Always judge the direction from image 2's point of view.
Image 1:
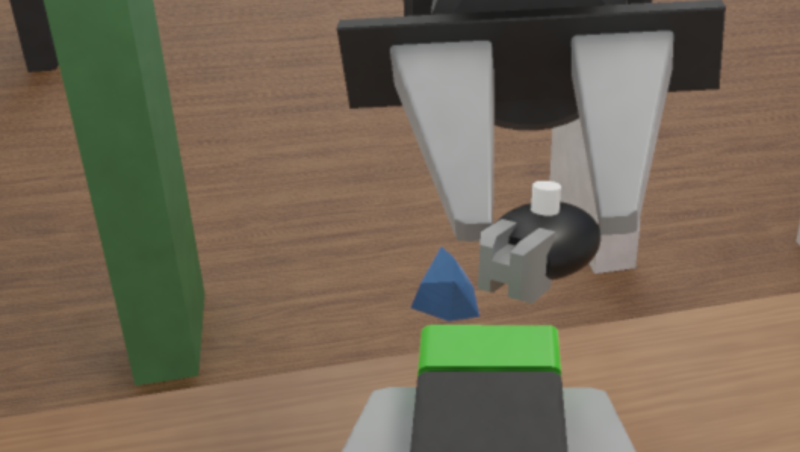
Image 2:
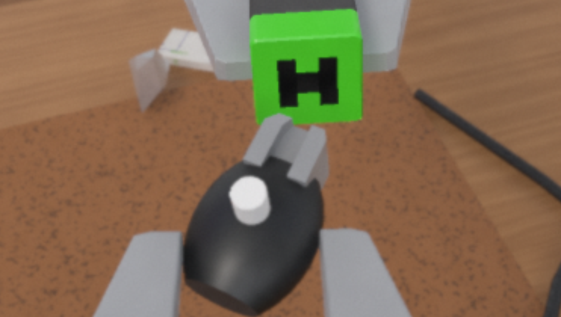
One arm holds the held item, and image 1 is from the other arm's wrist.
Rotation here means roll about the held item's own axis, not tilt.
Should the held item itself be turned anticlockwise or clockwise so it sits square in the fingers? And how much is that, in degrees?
Clockwise, 7°
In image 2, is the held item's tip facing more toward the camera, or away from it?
Away
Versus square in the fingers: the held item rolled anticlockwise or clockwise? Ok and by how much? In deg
Anticlockwise, 7°
